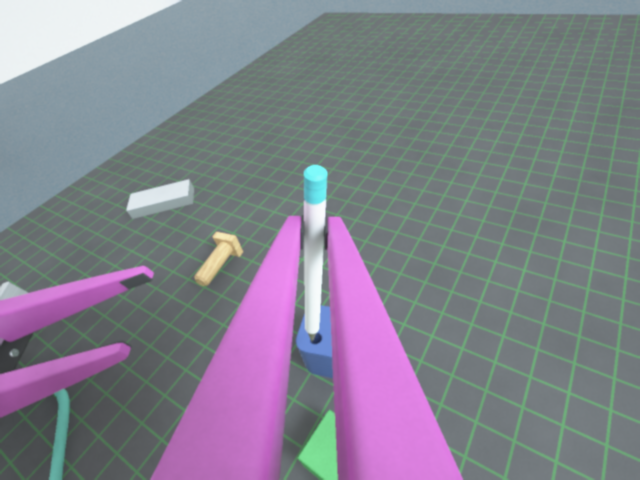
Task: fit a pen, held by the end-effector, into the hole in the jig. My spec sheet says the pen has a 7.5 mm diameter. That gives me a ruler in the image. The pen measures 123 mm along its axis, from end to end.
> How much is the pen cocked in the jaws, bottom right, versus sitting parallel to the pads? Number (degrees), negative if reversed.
0

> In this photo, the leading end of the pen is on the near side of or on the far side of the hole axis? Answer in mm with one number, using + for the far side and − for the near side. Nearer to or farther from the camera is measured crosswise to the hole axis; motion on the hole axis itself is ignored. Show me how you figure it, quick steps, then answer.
Bottom at (311, 342), hole at (315, 338)
Gap along the axis ≈ 10.0 mm
Pushed straight in, it lands at (314, 350)
Its miss has a component of 11.0 px to the near side
Scale that way ≈ 1.5 px/mm
Offset = 11.0 / 1.5 = 7.3 mm
=> -7.3

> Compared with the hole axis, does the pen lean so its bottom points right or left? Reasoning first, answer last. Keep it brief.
Bottom at (311, 342)
50 mm back along its center line: (312, 294)
If it were straight, that would be at (293, 290)
The difference has a component of 16.8 px right
At about 2.12 px/mm, that's 16.8 / 2.12 = 7.9 mm
Its back end leans asin(7.9 / 50) = 9° that way, so its bottom points left
=> Left

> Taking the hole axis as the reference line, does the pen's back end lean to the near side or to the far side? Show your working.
Bottom at (311, 342)
50 mm back along its center line: (312, 294)
If it were straight, that would be at (293, 290)
The difference has a component of 8.9 px to the near side
At about 1.69 px/mm, that's 8.9 / 1.69 = 5.3 mm
Its back end leans asin(5.3 / 50) = 6° that way, so its bottom points to the far side
=> Near side

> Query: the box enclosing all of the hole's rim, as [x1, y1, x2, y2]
[309, 332, 322, 344]

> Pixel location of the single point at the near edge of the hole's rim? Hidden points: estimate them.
(317, 343)

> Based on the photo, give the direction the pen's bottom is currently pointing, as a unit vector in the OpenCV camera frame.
[-0.03, 0.65, 0.76]

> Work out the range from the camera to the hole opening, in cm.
23.2 cm

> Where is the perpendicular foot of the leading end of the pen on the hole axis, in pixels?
(312, 329)
